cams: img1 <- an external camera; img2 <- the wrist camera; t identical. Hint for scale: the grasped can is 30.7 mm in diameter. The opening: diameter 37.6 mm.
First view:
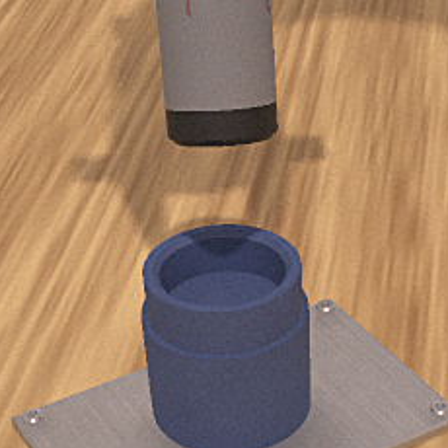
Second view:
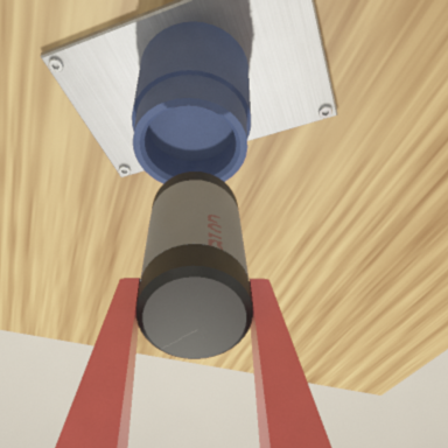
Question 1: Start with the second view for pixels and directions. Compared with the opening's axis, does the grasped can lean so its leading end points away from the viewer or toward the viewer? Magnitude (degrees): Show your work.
If it were straight, the grasped can would be seen about 46° from end-on
It's seen about 26° from end-on
Its tail end leans 46 - 26 = 20° toward the viewer, so its leading end points away from the viewer
=> 20° away
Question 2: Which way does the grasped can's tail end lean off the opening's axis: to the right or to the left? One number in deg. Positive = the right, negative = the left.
1
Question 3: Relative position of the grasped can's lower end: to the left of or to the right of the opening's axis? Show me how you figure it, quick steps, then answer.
Leading end at (195, 209), opening at (190, 148)
Gap along the axis ≈ 38.3 mm
Pushed straight in, it lands at (198, 140)
Its miss has a component of 7.8 px to the right
Scale that way ≈ 2.48 px/mm
Offset = 7.8 / 2.48 = 3.1 mm
=> right
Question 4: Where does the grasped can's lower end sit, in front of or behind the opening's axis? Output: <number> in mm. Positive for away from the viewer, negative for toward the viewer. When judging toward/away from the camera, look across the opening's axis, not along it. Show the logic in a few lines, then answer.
The second view: leading end at (195, 209), opening at (190, 148)
The first view: leading end at (223, 139), opening at (221, 266)
Let g be the gap along the axis, d the offset away from the second view's camera, and s the offset to the right in the second view
s ≈ 3.1 mm
In the second view it looks 21.2 mm out along the axis: 0.64 g + 0.77 d - 0.01 s = 21.2
In the first view it looks 34.4 mm out along the axis: 0.84 g - 0.54 d + 0.02 s = 34.4
Solving: g = 38.2 mm, d = -4.2 mm
=> -4.2
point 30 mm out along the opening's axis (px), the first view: (215, 174)
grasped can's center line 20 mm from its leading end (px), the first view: (218, 64)
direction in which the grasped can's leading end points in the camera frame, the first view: [0.06, 0.92, 0.38]
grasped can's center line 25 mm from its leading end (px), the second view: (194, 244)
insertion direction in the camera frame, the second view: [0.03, -0.80, 0.60]
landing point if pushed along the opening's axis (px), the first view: (231, 257)
